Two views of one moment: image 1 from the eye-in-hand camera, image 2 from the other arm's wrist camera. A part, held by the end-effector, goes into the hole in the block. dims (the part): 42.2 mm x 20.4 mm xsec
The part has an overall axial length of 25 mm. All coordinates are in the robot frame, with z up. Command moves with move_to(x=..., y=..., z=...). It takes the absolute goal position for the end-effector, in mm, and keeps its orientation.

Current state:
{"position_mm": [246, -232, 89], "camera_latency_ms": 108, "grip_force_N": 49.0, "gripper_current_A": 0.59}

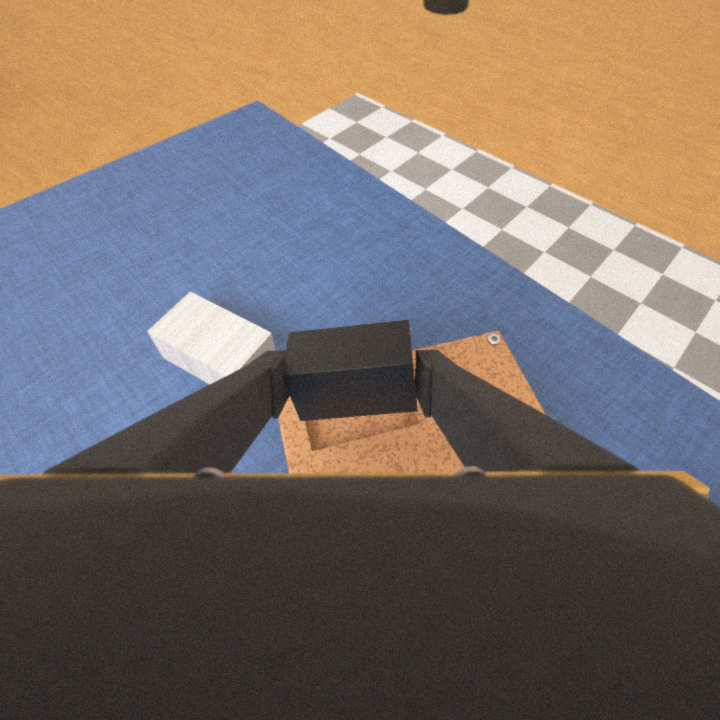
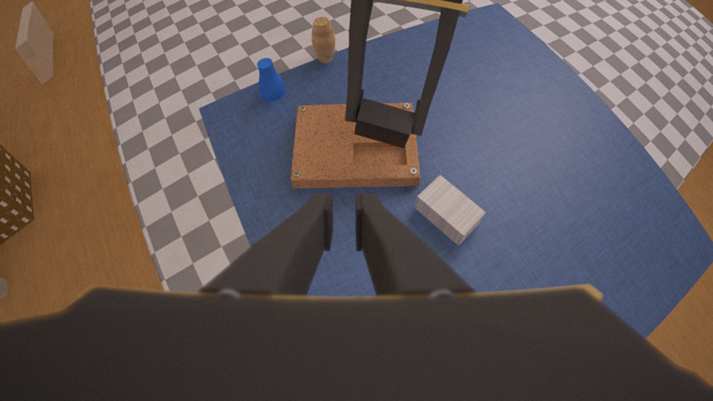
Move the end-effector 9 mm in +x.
move_to(x=255, y=-232, z=89)
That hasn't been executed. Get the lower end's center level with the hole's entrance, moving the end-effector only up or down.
move_to(x=246, y=-232, z=64)
